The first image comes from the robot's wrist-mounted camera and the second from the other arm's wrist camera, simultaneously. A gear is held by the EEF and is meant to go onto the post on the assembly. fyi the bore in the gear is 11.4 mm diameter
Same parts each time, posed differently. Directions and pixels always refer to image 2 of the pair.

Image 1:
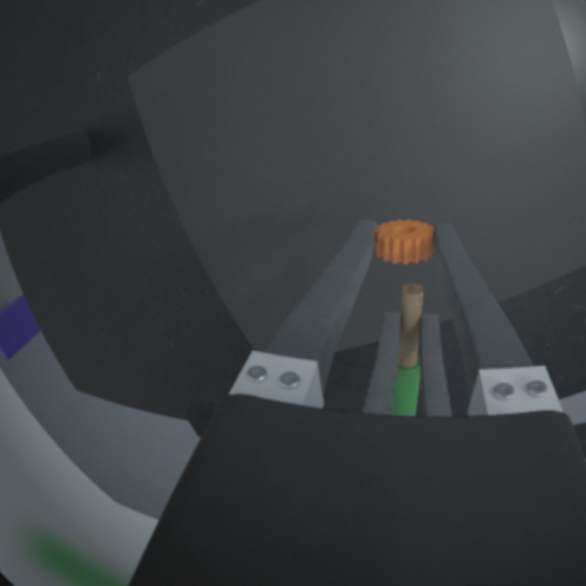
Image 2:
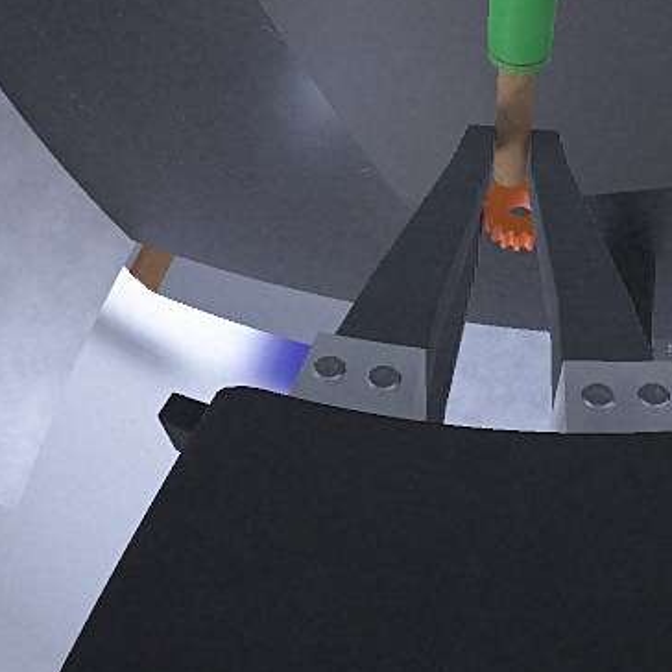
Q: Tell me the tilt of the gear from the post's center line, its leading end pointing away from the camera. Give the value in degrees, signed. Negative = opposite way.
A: -3

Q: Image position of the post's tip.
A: (509, 174)

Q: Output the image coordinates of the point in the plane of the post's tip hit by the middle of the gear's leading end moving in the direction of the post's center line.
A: (524, 170)

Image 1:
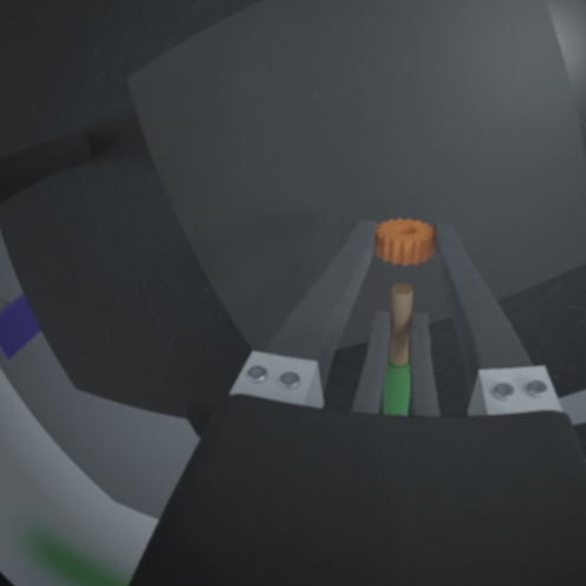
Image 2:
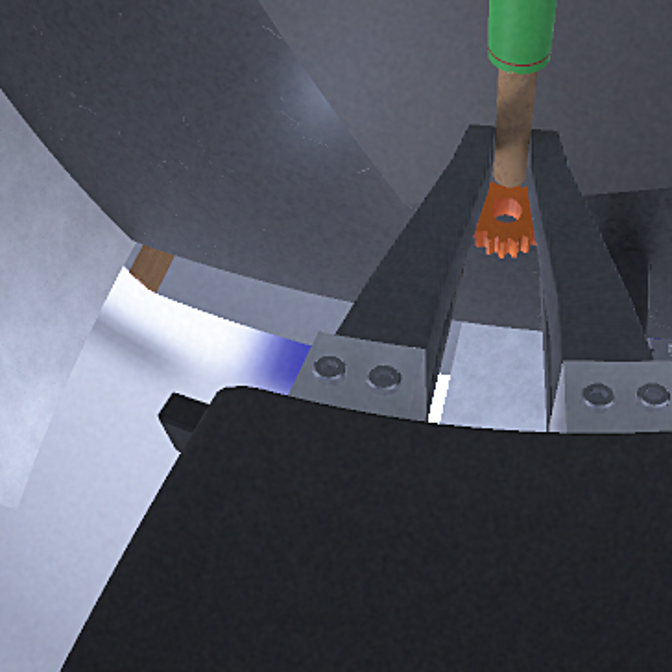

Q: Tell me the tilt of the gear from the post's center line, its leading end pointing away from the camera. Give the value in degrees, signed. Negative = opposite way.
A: 0

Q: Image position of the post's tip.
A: (509, 174)

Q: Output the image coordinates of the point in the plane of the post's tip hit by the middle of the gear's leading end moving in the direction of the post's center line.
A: (509, 174)

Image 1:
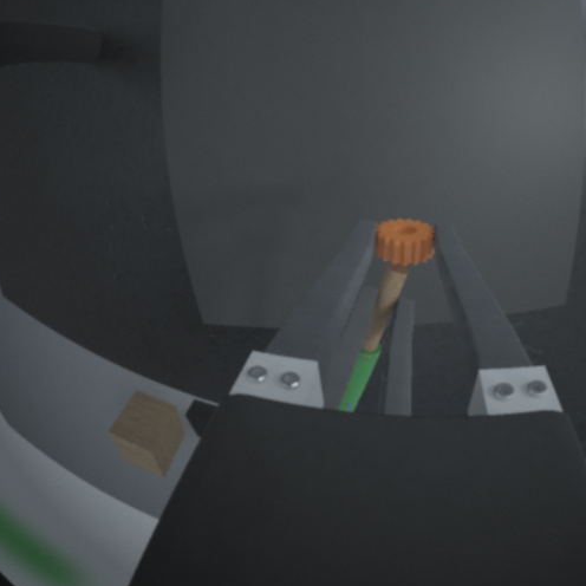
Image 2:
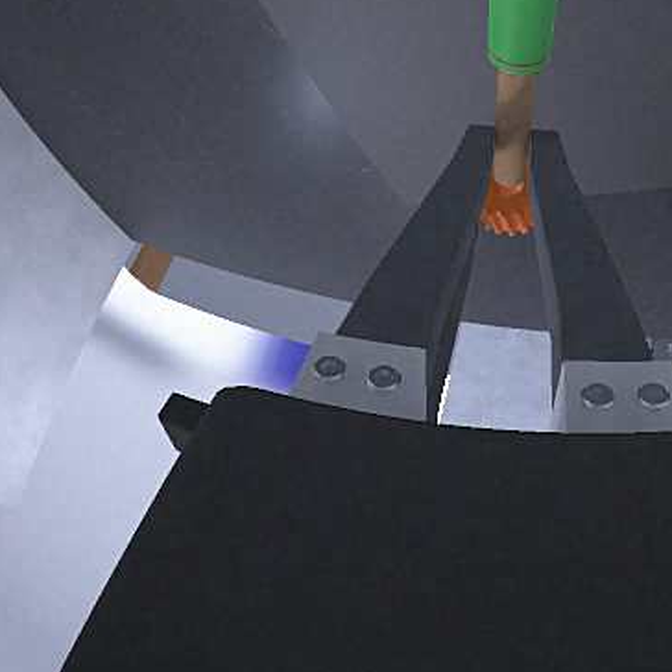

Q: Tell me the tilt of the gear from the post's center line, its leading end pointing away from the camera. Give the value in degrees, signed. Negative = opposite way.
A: 4

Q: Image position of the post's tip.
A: (509, 174)

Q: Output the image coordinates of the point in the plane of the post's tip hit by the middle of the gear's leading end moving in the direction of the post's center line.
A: (509, 169)

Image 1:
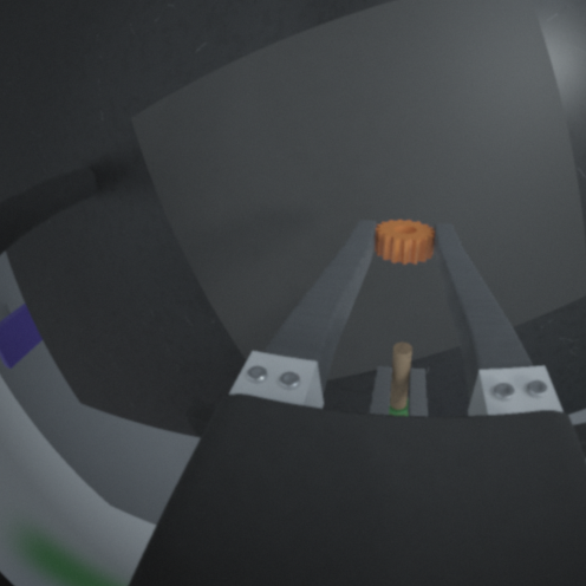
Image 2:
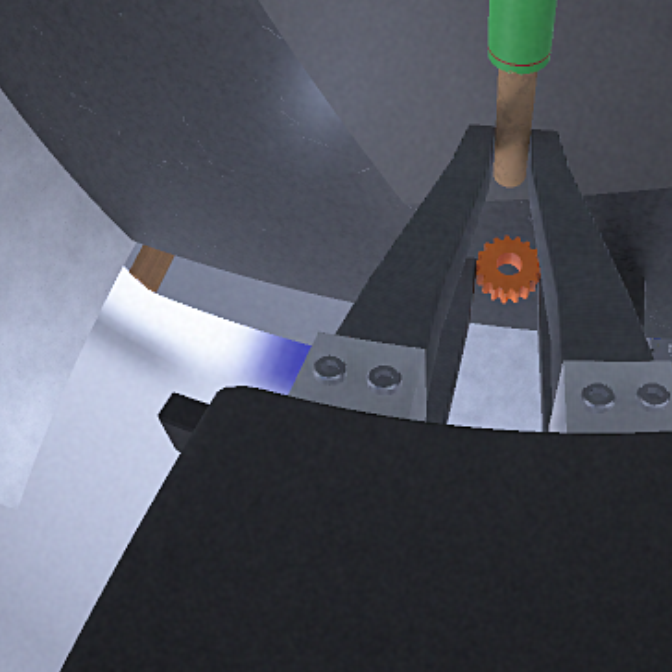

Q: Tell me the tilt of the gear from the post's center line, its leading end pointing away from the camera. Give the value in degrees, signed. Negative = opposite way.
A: -2

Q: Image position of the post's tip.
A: (509, 174)

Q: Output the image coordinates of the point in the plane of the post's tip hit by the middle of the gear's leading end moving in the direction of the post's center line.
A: (518, 176)

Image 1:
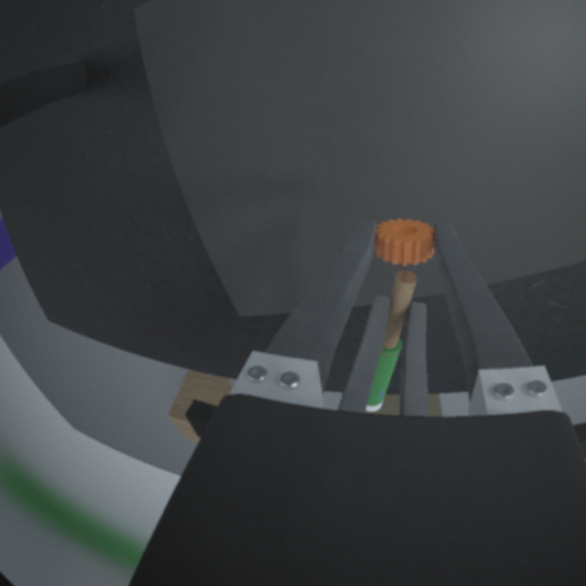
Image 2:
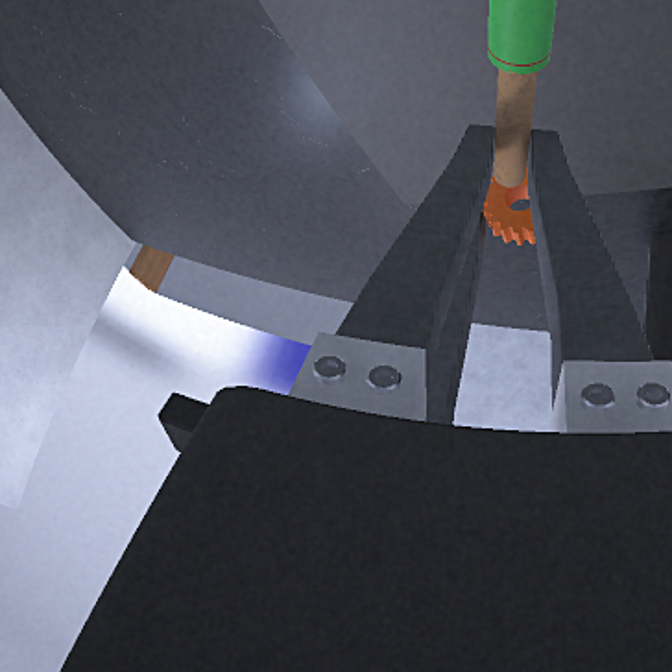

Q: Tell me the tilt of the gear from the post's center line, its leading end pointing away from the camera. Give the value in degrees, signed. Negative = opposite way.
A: -7

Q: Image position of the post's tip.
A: (509, 174)

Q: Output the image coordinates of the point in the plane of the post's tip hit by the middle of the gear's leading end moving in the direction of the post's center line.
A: (522, 172)
